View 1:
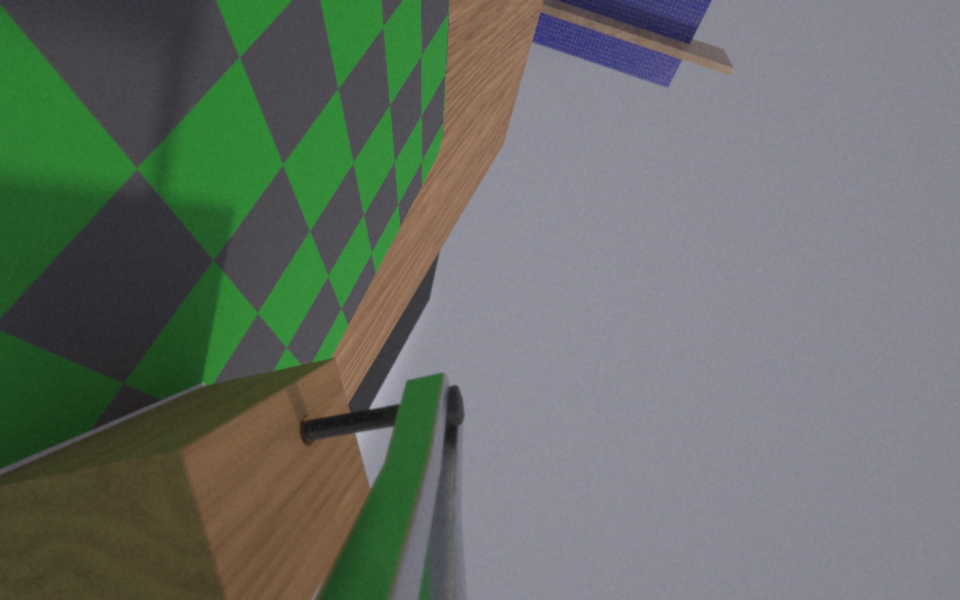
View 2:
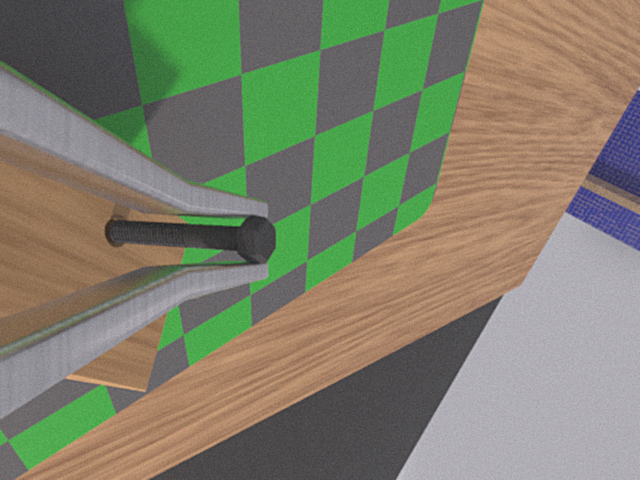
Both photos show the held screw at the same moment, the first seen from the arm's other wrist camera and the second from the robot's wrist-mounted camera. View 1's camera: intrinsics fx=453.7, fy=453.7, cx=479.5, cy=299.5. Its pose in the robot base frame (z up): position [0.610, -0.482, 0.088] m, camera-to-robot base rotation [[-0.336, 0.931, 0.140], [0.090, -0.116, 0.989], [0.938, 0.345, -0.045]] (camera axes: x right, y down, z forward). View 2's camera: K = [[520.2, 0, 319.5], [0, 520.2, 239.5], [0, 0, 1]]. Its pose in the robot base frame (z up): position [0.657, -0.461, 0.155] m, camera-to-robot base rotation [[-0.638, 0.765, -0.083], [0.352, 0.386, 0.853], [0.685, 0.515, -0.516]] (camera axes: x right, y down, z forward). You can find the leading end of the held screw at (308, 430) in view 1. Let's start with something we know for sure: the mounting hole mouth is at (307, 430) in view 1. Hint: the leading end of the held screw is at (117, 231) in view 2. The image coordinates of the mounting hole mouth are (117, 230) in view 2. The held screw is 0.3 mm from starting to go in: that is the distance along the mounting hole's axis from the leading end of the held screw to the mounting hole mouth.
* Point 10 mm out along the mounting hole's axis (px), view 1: (341, 423)
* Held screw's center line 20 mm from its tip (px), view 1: (378, 418)
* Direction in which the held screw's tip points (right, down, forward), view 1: [-0.98, 0.19, 0.09]
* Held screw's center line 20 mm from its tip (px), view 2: (182, 235)
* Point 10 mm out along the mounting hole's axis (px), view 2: (148, 231)
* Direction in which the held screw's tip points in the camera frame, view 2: [-0.92, -0.05, 0.38]
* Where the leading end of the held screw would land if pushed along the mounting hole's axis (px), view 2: (117, 231)
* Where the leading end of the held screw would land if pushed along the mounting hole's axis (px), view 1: (307, 430)

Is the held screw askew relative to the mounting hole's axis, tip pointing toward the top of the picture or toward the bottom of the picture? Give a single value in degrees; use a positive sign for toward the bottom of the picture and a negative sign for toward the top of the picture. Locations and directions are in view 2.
-2

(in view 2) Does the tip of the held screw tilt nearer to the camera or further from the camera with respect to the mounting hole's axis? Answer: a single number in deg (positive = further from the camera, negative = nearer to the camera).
-1
